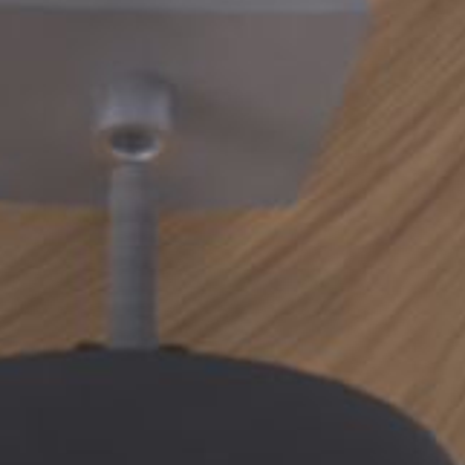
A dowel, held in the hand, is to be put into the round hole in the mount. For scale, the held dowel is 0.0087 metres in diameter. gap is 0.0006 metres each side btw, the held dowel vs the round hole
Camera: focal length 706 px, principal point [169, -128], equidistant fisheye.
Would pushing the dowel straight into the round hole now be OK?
Yes. It's lined up and straight, so slide it straight in.
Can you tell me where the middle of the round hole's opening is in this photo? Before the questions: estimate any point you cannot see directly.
[133, 145]
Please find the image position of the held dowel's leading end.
[133, 169]
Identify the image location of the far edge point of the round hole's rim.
[133, 157]
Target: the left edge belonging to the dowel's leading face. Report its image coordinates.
[118, 169]
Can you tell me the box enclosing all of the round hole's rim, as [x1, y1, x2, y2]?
[109, 133, 158, 157]
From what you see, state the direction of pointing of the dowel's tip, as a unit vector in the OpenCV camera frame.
[-0.02, -0.61, 0.80]
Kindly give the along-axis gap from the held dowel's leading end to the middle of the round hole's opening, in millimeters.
5.6 mm
